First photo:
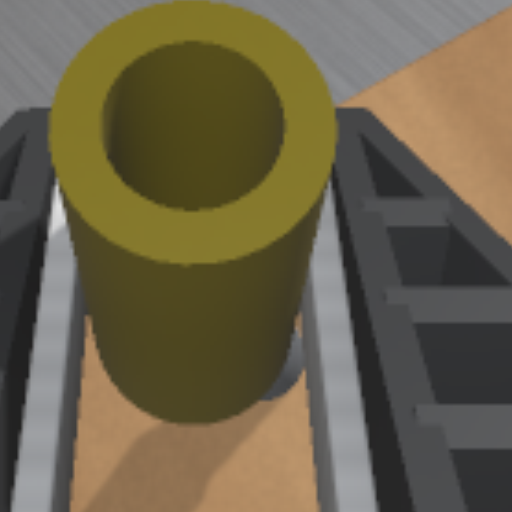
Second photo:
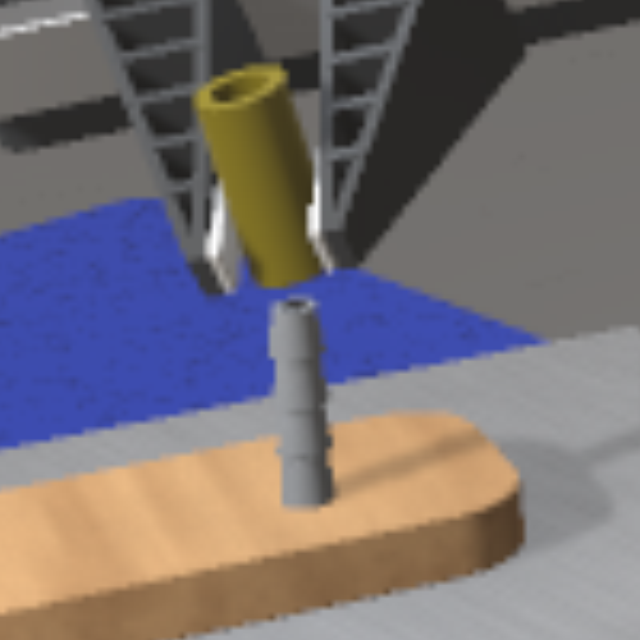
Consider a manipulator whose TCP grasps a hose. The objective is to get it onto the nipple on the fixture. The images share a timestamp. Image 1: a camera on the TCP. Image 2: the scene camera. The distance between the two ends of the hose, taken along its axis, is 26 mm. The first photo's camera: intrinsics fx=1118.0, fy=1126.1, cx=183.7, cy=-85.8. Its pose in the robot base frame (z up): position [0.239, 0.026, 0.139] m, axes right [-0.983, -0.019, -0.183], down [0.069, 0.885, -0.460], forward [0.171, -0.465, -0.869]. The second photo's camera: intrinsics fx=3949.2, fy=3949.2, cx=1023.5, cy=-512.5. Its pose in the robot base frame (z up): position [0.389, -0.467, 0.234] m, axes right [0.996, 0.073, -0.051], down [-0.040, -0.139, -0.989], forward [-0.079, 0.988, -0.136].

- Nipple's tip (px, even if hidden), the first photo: (212, 304)
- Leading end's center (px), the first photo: (193, 319)
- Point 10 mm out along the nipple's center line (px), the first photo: (183, 276)
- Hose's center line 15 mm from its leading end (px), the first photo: (193, 223)
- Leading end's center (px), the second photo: (296, 266)
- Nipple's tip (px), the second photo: (293, 305)
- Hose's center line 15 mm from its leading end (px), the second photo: (263, 163)
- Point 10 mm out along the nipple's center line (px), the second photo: (287, 230)
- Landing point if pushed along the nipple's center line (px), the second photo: (299, 301)
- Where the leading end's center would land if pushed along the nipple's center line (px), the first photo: (206, 330)

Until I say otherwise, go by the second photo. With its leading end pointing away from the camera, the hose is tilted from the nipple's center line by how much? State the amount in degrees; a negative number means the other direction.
6

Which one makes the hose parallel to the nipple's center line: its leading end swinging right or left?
Left

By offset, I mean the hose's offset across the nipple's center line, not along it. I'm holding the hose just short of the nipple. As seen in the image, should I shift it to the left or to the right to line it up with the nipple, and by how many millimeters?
To the left, 1 mm

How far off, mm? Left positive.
-1 mm

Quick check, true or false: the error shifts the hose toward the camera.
False
